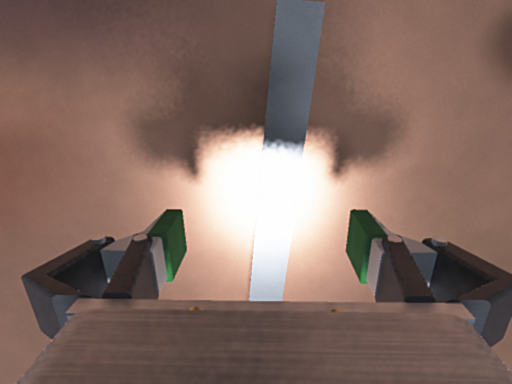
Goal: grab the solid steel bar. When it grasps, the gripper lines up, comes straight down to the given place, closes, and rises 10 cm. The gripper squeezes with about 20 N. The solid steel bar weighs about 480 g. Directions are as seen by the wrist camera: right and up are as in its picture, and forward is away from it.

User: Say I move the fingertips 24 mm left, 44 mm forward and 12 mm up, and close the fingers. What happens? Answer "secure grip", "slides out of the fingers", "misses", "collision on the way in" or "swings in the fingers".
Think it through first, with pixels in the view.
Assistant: Open fingertips: [164, 201] and [285, 201]
Their height above the table: 7 mm
Way in: a finger hits the solid steel bar at [287, 189].
Answer: collision on the way in

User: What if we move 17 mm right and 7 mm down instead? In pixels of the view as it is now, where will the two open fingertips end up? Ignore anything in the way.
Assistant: [221, 245] and [384, 247]
